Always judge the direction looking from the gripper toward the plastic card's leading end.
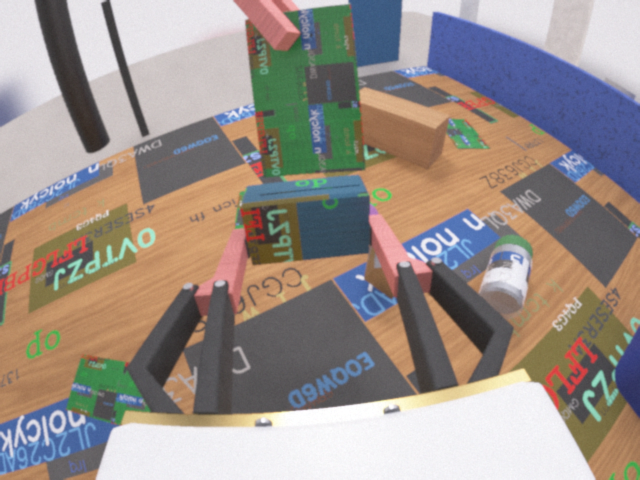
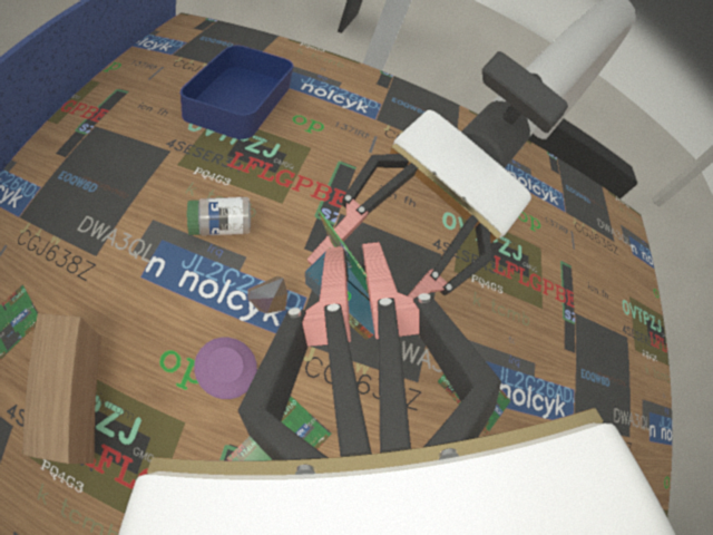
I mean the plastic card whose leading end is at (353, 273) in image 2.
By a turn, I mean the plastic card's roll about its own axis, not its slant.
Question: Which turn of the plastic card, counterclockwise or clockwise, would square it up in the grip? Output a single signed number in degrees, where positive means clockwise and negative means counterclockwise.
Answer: 29
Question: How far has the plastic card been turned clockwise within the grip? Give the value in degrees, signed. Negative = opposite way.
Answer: -29
